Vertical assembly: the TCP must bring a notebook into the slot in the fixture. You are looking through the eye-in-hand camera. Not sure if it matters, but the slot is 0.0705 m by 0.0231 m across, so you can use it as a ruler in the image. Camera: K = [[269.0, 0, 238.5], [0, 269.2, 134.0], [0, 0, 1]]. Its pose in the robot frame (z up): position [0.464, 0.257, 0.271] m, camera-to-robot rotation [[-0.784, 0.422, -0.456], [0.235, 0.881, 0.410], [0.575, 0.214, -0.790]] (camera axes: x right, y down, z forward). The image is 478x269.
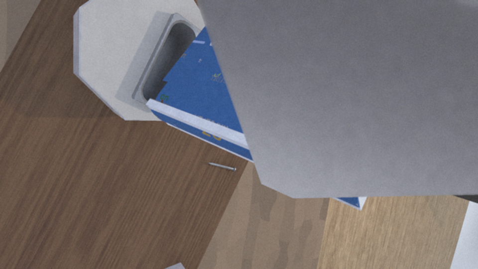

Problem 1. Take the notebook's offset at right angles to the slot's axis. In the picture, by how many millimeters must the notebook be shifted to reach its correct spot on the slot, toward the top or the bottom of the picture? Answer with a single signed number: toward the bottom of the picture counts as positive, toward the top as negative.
-2.8 mm

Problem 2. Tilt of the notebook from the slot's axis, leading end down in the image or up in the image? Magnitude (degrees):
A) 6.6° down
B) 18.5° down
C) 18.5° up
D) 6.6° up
D

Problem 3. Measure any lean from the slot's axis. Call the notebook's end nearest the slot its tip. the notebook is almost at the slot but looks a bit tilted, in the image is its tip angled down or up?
its tip is angled up.

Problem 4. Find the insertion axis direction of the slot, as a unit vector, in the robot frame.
[0.00, 0.00, -1.00]

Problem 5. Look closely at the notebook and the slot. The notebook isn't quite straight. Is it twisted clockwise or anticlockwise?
clockwise

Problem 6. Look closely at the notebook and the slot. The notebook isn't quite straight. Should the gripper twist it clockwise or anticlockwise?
anticlockwise

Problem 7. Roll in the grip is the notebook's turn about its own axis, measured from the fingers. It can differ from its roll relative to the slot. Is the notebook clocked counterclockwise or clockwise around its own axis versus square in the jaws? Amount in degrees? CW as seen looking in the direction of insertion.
0.7° counterclockwise

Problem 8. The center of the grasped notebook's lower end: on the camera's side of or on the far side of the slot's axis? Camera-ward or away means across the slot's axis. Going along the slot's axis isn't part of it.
camera's side

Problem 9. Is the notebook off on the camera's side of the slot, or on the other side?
the camera's side

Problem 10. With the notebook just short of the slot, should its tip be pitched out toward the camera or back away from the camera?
Back away from the camera

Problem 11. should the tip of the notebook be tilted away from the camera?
yes

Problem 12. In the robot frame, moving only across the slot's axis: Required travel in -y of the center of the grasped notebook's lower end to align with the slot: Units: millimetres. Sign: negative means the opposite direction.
-2.2
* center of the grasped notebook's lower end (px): (192, 69)
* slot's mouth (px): (171, 64)
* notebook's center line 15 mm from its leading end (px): (209, 73)
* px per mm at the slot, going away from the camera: 1.2
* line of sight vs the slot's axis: 21.4°
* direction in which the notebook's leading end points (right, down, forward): [-0.76, -0.29, 0.59]
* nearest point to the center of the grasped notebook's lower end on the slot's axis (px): (213, 65)
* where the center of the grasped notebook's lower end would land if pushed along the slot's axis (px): (153, 67)
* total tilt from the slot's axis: 16.2°
